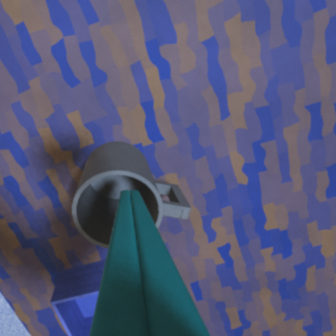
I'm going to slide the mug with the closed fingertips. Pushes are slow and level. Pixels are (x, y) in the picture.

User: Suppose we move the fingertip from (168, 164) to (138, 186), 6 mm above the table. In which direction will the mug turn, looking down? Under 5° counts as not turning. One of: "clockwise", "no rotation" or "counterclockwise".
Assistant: clockwise
